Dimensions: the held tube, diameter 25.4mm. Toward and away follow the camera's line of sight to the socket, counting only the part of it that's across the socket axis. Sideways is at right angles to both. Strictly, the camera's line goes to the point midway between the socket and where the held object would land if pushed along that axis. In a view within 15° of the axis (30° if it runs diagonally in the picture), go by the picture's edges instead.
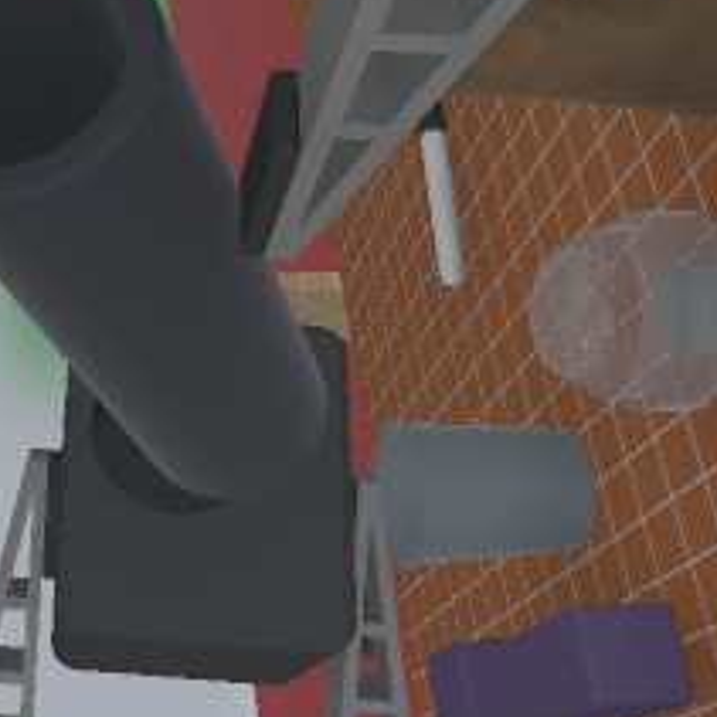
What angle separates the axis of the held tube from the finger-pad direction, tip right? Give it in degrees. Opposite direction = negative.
21
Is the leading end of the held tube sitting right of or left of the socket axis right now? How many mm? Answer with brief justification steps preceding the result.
Tip at (230, 408), socket at (177, 429)
Gap along the axis ≈ 16.3 mm
Pushed straight in, it lands at (214, 443)
Its miss has a component of 39.5 px right
Scale that way ≈ 6.93 px/mm
Offset = 39.5 / 6.93 = 5.7 mm
Answer: 5.7 mm right
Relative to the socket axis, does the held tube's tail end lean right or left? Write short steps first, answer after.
Tip at (230, 408)
50 mm back along its center line: (121, 235)
If it were straight, that would be at (307, 249)
The difference has a component of 176.7 px left
At about 10.03 px/mm, that's 176.7 / 10.03 = 17.6 mm
Its tail end leans asin(17.6 / 50) = 21° that way, so its tip points right
Answer: left
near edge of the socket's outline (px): (144, 506)
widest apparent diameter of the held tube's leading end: 189 px
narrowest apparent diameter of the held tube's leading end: 172 px
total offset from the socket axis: 5.7 mm
